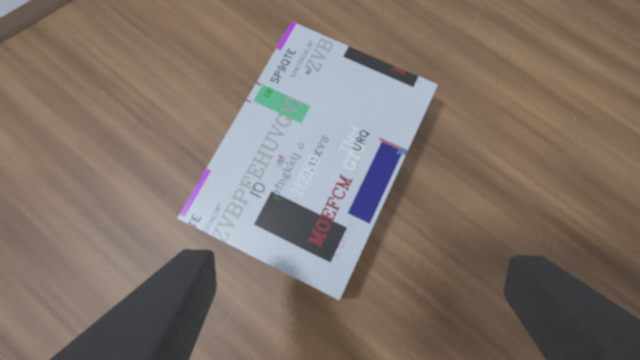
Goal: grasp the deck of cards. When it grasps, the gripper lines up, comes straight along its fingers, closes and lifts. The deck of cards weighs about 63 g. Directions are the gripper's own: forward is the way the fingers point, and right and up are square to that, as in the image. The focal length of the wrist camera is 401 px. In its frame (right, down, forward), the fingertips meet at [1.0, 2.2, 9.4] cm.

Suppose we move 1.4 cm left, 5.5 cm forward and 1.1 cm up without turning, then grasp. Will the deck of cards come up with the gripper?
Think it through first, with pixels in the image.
Open fingertips: [214, 153] and [406, 156]
Their height above the table: 1.1 cm
Way in: a finger hits the deck of cards at [203, 174].
Answer: No
